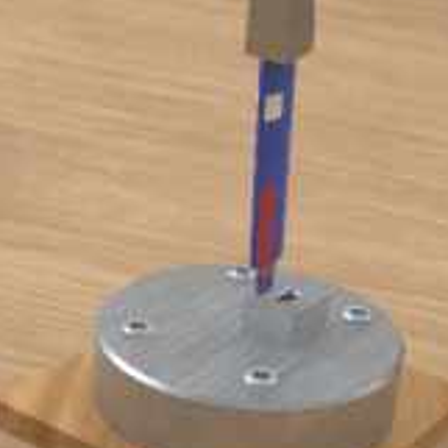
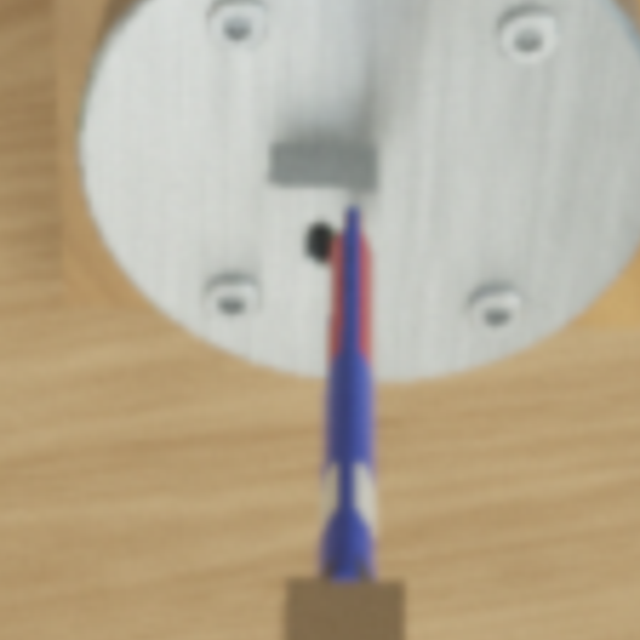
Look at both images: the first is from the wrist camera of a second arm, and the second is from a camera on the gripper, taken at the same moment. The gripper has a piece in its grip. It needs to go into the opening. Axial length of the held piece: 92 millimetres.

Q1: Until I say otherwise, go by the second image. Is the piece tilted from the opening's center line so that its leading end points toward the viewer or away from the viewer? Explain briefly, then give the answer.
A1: If it were straight, the piece would be seen about 41° from end-on
It's seen about 35° from end-on
Its back end leans 41 - 35 = 6° toward the viewer, so its leading end points away from the viewer
=> Away

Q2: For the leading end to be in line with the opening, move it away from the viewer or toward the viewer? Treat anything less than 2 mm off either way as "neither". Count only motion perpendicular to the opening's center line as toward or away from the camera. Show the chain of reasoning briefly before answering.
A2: The second image: leading end at (352, 226), opening at (320, 244)
The first image: leading end at (264, 289), opening at (287, 296)
Let g be the gap along the axis, d the offset away from the second image's camera, and s the offset to the right in the second image
s ≈ 3.1 mm
In the second image it looks -1.7 mm out along the axis: 0.66 g + 0.75 d - 0.01 s = -1.7
In the first image it looks 0.8 mm out along the axis: 0.91 g + 0.38 d + 0.2 s = 0.8
Solving: g = 1.8 mm, d = -3.8 mm
=> Away

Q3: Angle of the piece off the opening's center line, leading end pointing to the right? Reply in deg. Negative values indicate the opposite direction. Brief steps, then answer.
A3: Leading end at (352, 226)
30 mm back along its center line: (348, 456)
If it were straight, that would be at (351, 482)
The difference has a component of 4.0 px to the left
At about 12.74 px/mm, that's 4.0 / 12.74 = 0.3 mm
Its back end leans asin(0.3 / 30) = 1° that way, so its leading end points to the right
=> 1

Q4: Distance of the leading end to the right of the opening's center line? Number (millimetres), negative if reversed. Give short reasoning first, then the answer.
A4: Leading end at (352, 226), opening at (320, 244)
Gap along the axis ≈ 1.8 mm
Pushed straight in, it lands at (352, 213)
Its miss has a component of 31.7 px to the right
Scale that way ≈ 10.33 px/mm
Offset = 31.7 / 10.33 = 3.1 mm
=> 3.1

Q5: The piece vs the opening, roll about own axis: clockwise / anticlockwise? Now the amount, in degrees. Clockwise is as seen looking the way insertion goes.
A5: Can't tell exactly from this view: somewhere between 6° clockwise and 29° anticlockwise. A closer look or another angle would help.
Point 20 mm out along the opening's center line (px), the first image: (298, 198)
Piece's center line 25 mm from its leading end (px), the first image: (271, 167)
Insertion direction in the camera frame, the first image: [-0.08, 0.90, 0.44]
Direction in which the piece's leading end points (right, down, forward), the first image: [-0.04, 0.86, 0.51]
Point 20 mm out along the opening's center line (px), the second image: (315, 402)
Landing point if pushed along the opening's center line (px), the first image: (263, 298)
